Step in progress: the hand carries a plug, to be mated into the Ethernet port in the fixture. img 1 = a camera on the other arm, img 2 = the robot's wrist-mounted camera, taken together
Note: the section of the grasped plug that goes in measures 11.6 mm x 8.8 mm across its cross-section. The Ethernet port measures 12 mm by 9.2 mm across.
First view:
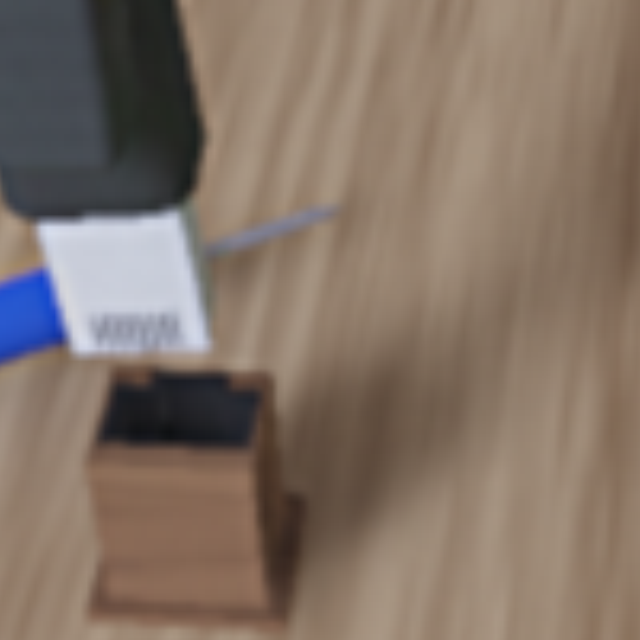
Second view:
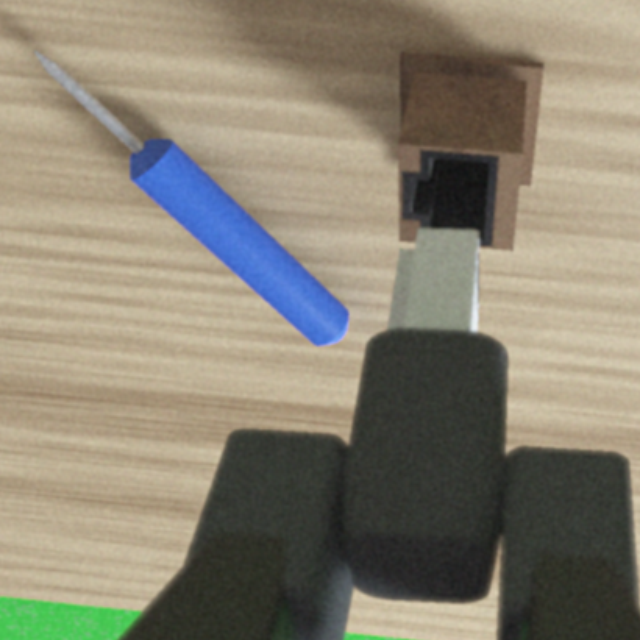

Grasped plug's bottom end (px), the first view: [147, 329]
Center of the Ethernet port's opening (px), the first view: [180, 416]
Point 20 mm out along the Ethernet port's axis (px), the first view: [153, 219]
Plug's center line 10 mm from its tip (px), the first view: [121, 228]
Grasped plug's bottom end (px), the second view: [449, 263]
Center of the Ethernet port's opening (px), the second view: [457, 200]
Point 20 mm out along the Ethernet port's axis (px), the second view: [440, 322]
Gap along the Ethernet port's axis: 9 mm
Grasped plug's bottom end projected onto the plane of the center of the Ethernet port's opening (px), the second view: [456, 212]
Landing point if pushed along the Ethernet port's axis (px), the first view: [160, 415]

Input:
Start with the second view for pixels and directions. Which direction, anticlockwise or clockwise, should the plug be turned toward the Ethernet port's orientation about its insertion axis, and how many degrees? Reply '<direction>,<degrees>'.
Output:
clockwise,2

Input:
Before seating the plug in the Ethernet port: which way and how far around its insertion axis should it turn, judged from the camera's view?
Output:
clockwise 2°

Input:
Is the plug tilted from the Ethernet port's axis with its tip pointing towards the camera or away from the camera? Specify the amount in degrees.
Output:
Towards, 5°

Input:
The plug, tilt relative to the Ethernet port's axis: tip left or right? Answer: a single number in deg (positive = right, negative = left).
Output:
-2

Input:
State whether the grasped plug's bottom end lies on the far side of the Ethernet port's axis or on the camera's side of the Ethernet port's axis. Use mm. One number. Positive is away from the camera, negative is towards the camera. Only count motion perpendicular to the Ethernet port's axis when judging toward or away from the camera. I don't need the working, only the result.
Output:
2

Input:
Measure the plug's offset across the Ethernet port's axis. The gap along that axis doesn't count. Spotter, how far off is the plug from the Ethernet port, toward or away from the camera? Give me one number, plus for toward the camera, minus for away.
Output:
-2 mm
